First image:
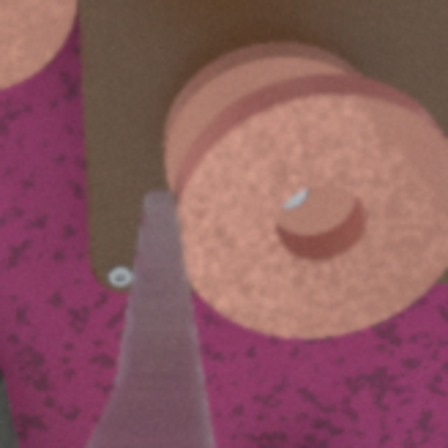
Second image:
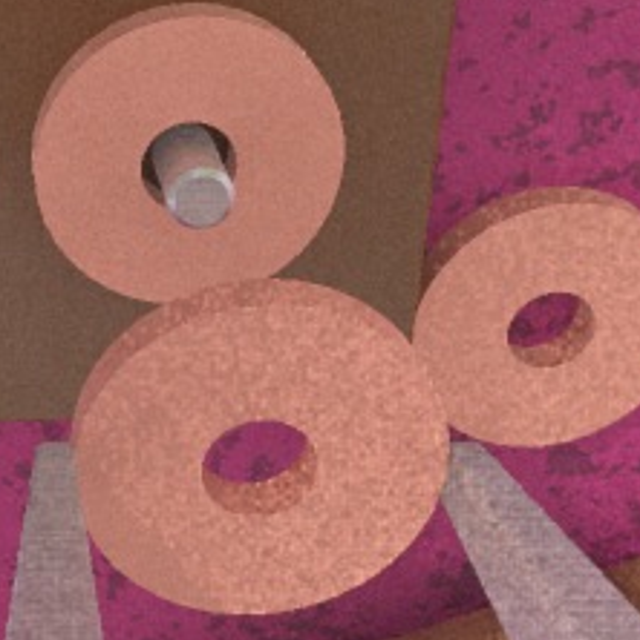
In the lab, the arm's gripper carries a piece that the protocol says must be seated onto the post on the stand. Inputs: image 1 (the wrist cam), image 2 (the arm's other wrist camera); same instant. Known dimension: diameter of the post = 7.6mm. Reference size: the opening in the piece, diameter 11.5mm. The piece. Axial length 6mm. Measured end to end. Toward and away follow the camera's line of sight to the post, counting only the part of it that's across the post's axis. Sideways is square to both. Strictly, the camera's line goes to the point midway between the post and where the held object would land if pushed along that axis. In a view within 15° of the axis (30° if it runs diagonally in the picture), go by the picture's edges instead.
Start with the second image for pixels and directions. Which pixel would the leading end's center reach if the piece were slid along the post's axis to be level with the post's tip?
x=210, y=321
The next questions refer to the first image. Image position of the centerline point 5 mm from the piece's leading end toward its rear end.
x=320, y=220
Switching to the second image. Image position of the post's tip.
x=202, y=201
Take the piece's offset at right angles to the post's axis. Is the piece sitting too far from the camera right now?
Yes
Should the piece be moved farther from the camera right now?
No
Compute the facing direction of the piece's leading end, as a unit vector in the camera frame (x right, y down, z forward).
[0.03, -0.48, 0.88]
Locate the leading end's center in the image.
x=250, y=437
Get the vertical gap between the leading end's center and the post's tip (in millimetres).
25.5
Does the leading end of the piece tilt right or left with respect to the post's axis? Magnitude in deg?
1° right
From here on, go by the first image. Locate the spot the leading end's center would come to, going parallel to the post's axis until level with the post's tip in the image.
x=281, y=105
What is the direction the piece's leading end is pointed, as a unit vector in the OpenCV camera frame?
[-0.03, -0.47, 0.88]
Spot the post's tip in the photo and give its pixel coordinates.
x=287, y=191
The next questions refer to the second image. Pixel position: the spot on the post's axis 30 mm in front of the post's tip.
x=251, y=325
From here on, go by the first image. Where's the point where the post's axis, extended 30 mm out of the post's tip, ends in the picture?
x=323, y=313
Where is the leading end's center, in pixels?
x=312, y=198
